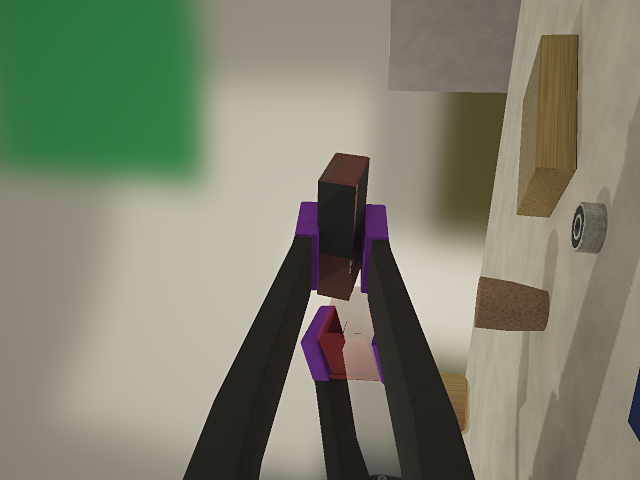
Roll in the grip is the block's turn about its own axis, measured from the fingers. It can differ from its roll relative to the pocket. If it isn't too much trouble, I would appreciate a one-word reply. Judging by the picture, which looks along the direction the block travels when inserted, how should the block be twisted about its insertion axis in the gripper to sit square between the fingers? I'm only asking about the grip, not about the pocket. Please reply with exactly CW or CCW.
CCW

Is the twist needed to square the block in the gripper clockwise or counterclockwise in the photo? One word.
counterclockwise

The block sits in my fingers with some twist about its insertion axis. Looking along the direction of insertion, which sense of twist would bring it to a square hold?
Counterclockwise

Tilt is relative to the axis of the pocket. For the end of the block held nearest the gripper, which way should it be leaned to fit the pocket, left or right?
left

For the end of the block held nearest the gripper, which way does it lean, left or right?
right

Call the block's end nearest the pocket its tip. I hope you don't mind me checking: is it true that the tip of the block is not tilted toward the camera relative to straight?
Yes

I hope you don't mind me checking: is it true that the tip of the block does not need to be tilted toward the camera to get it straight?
No

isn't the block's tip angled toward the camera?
no

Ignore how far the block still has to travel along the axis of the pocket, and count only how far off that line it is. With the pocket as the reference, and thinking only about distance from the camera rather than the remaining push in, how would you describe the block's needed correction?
Closer to the camera

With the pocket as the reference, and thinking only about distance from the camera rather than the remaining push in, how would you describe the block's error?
Further from the camera than the target
